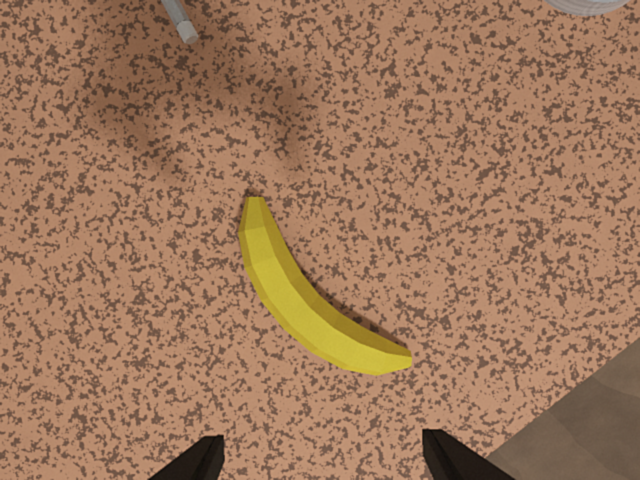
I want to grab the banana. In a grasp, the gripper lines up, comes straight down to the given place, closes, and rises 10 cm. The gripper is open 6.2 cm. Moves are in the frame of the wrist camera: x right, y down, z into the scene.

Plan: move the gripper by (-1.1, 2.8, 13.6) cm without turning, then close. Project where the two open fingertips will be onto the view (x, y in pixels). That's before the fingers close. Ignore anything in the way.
(256, 385) and (353, 383)

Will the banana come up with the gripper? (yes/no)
no
